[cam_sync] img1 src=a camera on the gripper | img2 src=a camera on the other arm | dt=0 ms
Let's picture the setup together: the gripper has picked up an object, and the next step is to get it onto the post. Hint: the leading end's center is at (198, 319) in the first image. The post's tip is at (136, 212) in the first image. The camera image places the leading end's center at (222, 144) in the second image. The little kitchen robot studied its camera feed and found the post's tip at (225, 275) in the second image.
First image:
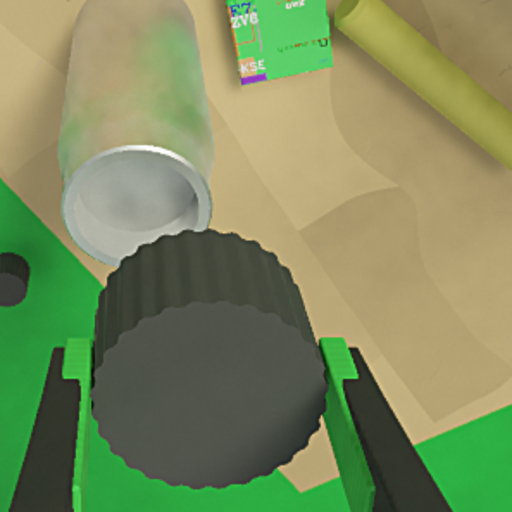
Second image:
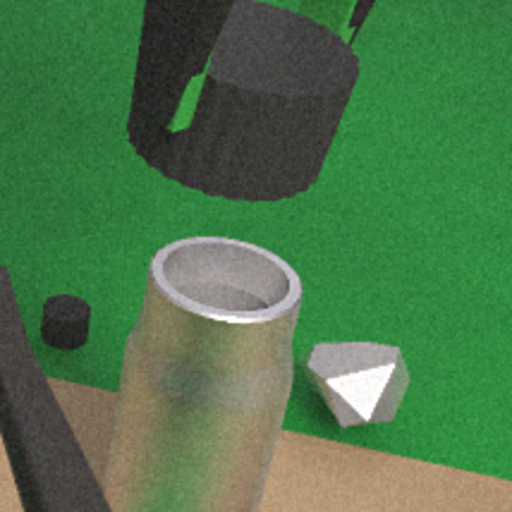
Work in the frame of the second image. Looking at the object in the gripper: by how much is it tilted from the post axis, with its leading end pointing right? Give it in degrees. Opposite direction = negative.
-6

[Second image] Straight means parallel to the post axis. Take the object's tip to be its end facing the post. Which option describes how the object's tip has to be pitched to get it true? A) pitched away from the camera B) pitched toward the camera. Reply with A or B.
B

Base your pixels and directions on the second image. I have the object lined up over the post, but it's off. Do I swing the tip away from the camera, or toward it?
Toward the camera.

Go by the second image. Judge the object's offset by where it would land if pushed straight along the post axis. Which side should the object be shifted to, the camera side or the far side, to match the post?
The far side, 11.2 mm.

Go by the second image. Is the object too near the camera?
Yes

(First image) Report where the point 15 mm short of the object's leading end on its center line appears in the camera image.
(204, 363)

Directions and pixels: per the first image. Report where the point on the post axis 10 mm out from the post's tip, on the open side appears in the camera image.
(137, 235)

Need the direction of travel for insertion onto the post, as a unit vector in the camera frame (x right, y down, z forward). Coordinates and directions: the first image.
[0.00, -0.55, 0.84]

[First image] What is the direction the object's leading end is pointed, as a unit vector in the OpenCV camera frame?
[0.00, -0.43, 0.90]

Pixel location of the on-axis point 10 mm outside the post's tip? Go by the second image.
(232, 241)

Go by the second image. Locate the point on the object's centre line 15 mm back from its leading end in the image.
(240, 87)

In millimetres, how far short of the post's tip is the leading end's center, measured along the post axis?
41.1 mm

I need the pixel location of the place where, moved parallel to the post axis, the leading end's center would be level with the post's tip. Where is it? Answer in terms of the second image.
(194, 293)

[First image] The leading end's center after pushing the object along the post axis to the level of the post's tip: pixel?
(187, 208)
